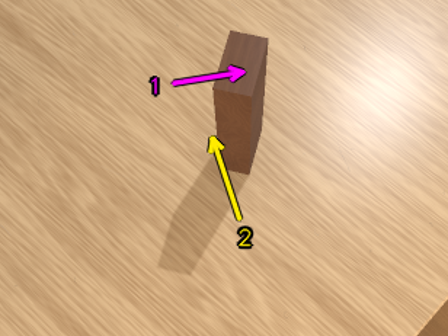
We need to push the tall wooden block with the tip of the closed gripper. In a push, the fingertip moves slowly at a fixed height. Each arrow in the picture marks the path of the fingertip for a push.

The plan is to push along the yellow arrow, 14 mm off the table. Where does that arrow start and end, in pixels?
From (239, 218) to (212, 138)

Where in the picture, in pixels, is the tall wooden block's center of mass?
(240, 112)

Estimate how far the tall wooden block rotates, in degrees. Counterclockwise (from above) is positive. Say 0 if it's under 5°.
-37
